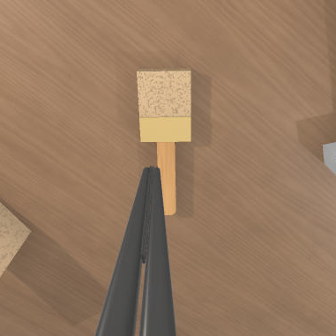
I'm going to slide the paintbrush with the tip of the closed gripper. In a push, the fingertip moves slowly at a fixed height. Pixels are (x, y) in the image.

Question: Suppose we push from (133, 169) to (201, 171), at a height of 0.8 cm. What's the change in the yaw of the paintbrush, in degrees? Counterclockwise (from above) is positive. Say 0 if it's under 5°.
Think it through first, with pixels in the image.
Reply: In the image, it goes mostly right.
The center of mass is at (165, 133).
The push's line passes below the center of mass.
Pushing right, below the center of mass, turns it counterclockwise.
Answer: 33
